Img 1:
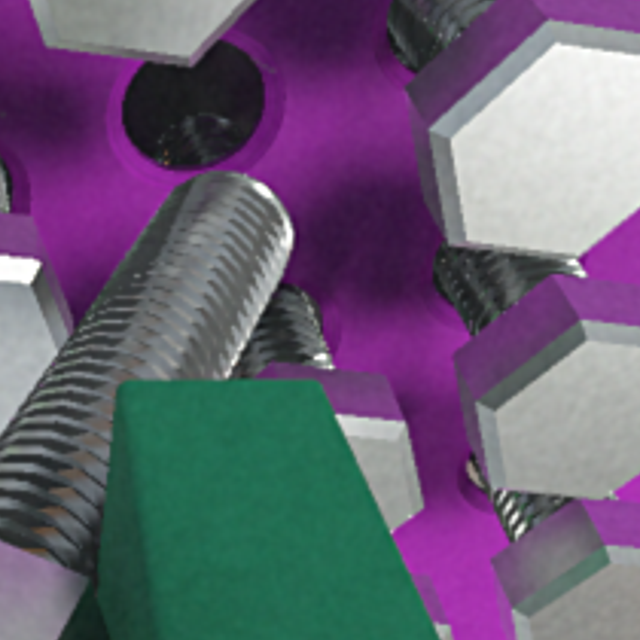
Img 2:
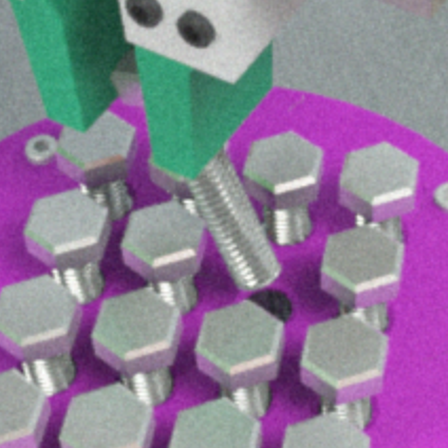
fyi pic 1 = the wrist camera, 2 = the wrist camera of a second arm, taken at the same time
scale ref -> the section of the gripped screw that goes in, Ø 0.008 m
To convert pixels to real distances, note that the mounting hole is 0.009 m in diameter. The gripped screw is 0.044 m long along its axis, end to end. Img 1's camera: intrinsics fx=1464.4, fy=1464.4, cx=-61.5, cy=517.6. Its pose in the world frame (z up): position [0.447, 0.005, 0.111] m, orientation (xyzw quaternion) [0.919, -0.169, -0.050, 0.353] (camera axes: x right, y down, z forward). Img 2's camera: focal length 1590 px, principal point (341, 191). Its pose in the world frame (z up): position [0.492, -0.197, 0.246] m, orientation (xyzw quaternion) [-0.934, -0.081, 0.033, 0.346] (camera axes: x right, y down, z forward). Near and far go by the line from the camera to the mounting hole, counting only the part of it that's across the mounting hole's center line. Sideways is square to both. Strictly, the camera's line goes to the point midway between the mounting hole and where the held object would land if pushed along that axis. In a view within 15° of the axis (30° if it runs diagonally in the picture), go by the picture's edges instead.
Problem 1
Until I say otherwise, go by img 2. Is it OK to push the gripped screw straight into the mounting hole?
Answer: Not yet. Swing the gripped screw's back end 18 deg to the right and 18 deg nearer to the camera, pivoting on its tip. Move the gripped screw 1.0 mm to the right and 1.9 mm further from the camera. Then slide it straight in.
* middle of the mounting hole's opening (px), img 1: (195, 112)
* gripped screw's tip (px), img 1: (225, 232)
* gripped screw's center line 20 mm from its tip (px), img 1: (117, 410)
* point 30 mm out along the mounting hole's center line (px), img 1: (297, 409)
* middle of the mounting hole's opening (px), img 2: (266, 305)
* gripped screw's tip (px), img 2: (258, 276)
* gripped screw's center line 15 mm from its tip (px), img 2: (224, 205)
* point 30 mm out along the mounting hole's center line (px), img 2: (258, 190)
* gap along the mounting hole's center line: 10.7 mm
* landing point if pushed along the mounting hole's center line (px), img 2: (261, 314)
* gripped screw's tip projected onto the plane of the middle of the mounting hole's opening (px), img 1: (196, 144)
